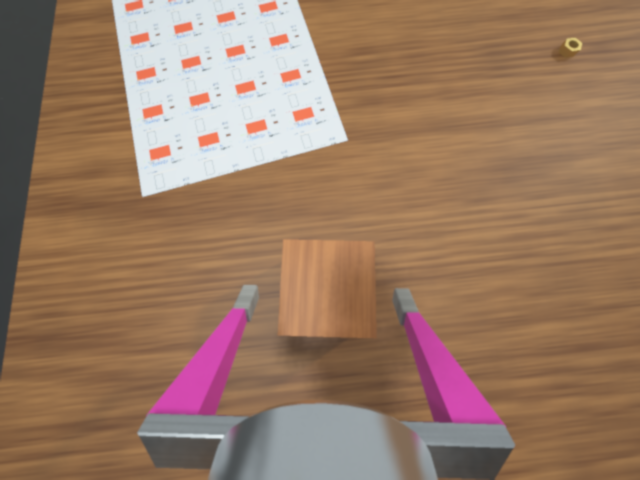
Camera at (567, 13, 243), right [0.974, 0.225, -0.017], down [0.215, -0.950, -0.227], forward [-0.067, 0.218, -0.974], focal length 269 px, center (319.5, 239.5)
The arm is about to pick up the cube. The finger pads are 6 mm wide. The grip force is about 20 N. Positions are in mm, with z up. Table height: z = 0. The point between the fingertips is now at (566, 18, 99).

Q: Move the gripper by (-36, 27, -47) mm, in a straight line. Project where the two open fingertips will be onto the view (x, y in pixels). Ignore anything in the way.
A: (236, 246) and (333, 248)

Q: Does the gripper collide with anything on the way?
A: Yes
